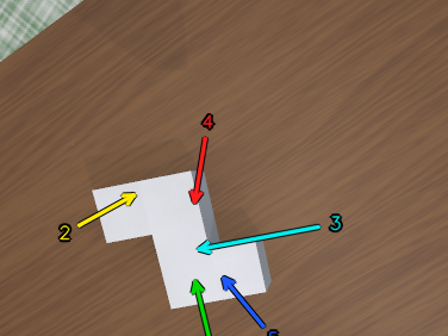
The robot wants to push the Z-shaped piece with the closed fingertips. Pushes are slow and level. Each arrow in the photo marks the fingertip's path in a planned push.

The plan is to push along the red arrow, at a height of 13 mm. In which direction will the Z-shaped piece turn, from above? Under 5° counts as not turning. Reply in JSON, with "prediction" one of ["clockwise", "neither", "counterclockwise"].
{"prediction": "neither"}
